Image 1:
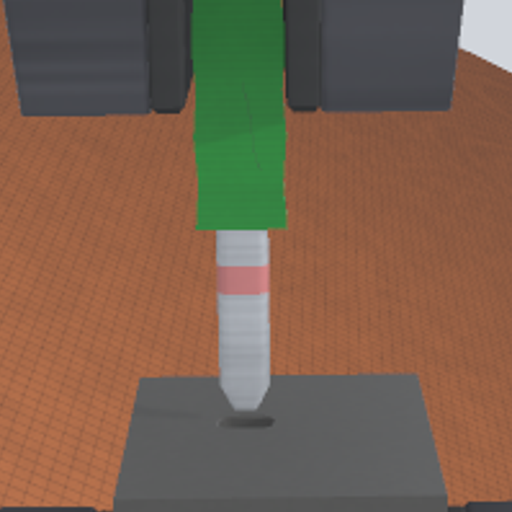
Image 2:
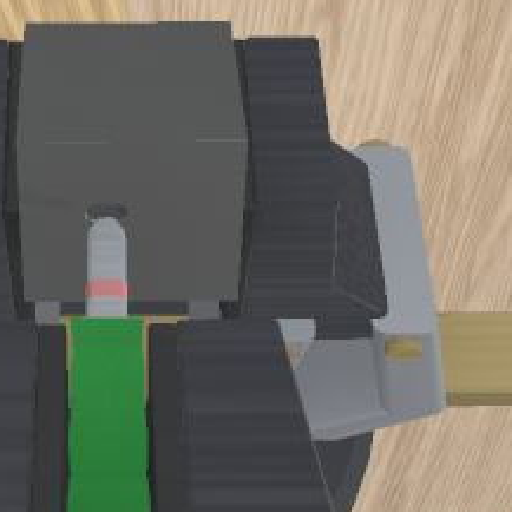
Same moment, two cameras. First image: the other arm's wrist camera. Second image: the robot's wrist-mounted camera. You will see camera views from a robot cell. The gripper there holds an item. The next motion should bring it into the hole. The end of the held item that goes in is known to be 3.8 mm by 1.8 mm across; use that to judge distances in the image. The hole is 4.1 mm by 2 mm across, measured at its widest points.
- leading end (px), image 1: (245,407)
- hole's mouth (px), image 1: (245,421)
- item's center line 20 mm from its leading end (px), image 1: (240,150)
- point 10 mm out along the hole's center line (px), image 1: (243,297)
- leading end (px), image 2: (106,220)
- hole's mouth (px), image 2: (106,213)
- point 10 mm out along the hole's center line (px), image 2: (106,282)
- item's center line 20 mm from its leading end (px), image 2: (107,372)
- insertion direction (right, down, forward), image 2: [0.00, -0.55, 0.83]
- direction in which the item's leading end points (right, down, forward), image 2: [0.00, -0.55, 0.83]
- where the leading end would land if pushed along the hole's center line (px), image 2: (106,213)
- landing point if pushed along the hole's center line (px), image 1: (245,421)

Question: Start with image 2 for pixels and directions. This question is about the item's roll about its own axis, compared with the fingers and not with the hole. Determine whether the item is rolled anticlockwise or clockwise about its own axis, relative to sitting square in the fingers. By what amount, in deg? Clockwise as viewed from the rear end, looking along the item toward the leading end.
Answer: 0.0°
